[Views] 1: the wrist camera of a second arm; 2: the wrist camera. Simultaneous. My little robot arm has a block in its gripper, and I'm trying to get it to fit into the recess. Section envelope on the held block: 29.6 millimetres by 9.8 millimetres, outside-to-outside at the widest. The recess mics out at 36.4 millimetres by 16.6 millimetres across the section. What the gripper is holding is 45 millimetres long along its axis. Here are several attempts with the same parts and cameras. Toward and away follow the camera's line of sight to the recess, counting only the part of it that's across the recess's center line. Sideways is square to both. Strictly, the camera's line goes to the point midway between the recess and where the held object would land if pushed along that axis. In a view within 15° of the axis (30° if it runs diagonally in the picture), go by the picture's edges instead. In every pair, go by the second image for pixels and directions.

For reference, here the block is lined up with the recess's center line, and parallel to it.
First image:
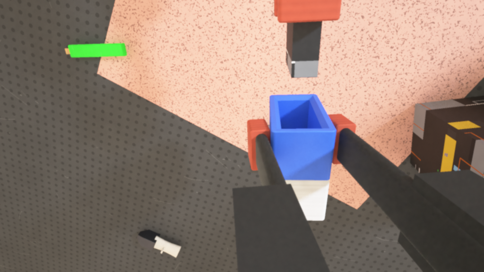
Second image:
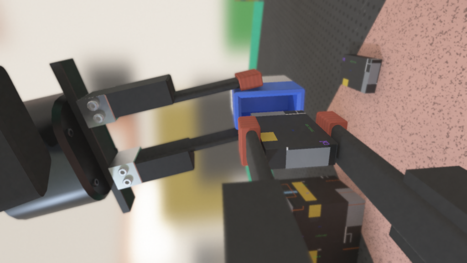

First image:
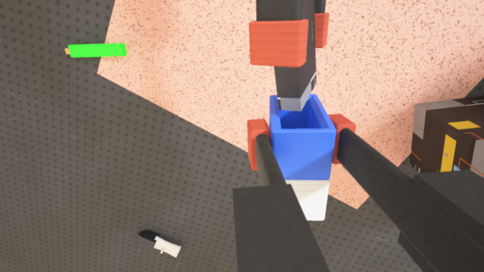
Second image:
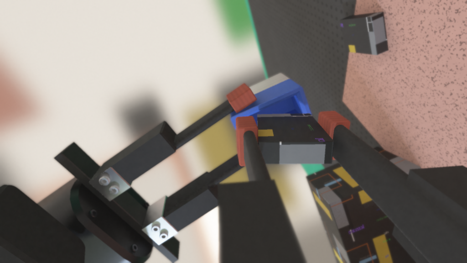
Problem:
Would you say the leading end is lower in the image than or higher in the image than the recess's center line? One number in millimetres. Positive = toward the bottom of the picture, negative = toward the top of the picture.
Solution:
-1.0

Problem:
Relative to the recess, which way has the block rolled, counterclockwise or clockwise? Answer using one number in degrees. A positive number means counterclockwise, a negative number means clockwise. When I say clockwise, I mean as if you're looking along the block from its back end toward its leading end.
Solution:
-22
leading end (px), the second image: (283, 121)

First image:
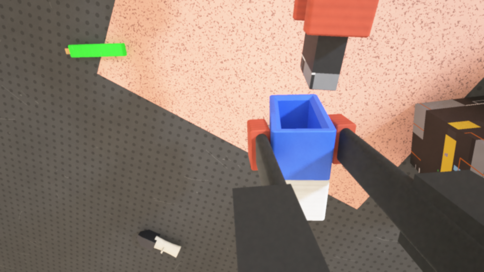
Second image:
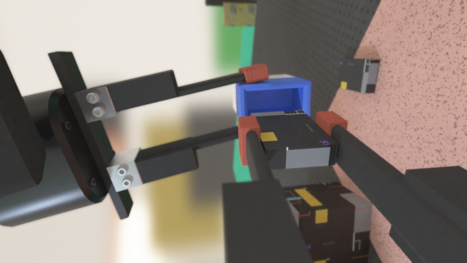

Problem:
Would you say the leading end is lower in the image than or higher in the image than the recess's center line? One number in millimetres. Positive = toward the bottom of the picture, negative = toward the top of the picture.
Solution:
6.5

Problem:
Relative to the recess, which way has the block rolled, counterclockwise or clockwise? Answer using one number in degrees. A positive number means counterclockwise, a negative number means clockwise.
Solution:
0
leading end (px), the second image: (276, 119)

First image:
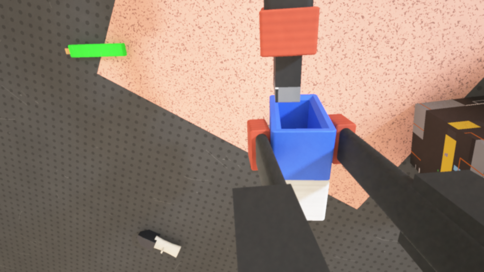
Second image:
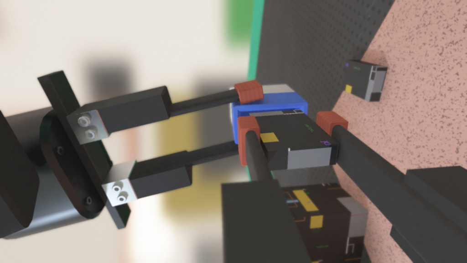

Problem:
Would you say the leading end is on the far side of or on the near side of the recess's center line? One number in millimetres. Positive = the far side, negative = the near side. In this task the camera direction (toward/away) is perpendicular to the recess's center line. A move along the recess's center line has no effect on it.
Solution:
-5.0

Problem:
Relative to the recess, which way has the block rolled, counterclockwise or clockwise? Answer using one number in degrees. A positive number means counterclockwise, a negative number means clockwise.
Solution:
0
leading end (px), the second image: (274, 119)

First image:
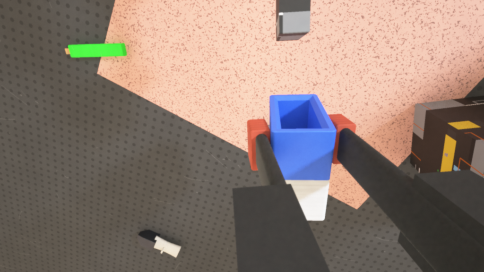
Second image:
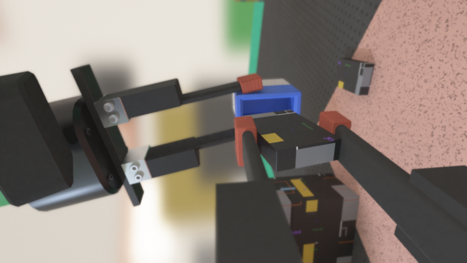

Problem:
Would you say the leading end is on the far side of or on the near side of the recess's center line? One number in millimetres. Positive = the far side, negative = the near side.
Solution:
-8.4

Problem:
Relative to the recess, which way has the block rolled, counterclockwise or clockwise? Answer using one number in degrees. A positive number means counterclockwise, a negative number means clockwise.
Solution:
0
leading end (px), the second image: (266, 120)

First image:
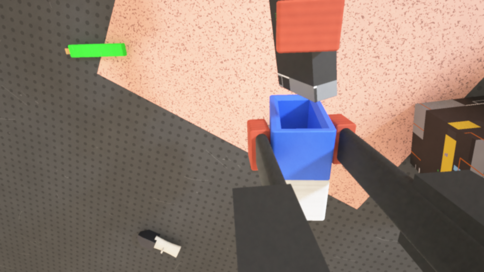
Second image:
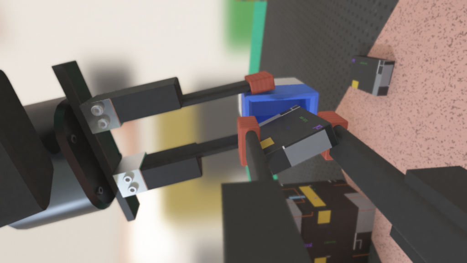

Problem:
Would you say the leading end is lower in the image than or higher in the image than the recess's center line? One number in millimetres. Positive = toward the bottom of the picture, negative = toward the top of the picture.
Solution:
2.2

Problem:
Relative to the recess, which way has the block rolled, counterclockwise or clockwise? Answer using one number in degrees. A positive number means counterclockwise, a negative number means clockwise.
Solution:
24
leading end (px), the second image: (276, 124)
